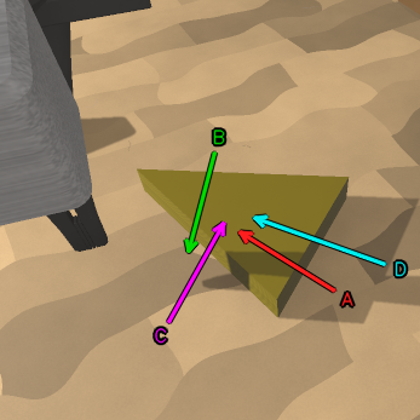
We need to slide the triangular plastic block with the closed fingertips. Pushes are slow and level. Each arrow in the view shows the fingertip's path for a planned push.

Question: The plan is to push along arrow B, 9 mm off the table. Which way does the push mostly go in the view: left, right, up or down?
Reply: down

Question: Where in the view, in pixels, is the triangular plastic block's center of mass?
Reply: [252, 220]

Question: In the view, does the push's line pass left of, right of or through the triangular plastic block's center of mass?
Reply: Left of it

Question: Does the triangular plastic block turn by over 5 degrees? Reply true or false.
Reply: true
